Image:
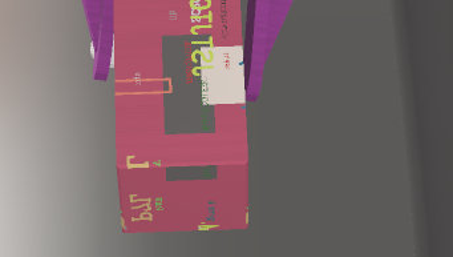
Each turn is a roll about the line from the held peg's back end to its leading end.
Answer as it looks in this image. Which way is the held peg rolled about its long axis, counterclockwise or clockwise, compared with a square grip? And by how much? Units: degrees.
Counterclockwise, 11.0°
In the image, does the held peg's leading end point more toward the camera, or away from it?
Toward
